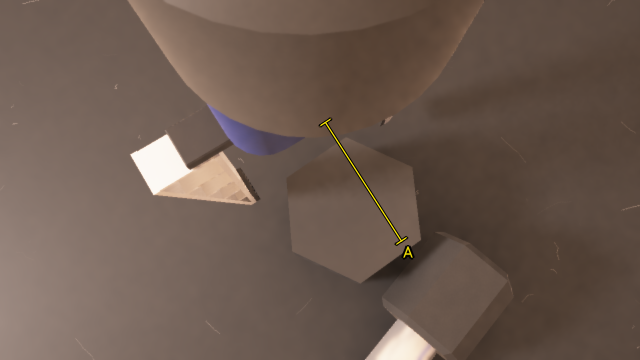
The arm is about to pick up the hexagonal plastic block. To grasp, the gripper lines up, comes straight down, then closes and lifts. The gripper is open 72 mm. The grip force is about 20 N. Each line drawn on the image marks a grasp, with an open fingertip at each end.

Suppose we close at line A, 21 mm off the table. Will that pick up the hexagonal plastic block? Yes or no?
No
